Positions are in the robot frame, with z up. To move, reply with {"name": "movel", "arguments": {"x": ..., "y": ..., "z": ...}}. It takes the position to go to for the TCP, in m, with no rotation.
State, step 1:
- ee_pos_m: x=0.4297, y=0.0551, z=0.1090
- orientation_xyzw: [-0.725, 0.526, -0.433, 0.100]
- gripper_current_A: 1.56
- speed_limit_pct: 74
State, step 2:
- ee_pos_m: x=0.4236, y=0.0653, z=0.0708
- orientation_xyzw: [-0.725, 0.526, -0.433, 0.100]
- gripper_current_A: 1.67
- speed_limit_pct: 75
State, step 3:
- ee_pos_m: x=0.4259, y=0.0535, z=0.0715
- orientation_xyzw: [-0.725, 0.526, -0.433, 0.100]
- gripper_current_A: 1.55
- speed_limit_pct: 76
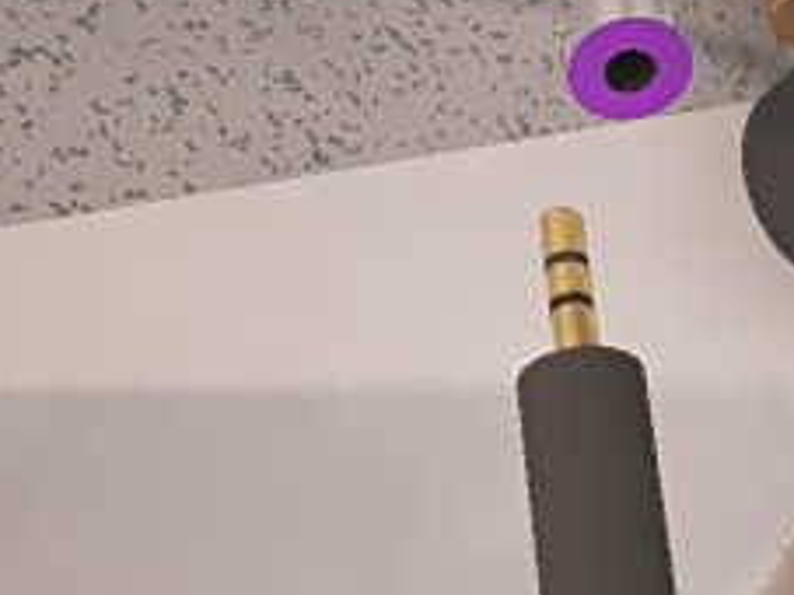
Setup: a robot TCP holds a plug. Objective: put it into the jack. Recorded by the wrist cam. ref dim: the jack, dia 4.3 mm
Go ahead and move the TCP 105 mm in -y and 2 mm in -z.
{"name": "movel", "arguments": {"x": 0.4259, "y": -0.0515, "z": 0.0695}}
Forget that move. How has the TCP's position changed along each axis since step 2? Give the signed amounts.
x=0.0023, y=-0.0118, z=0.0007
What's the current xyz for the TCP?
x=0.4259, y=0.0535, z=0.0715
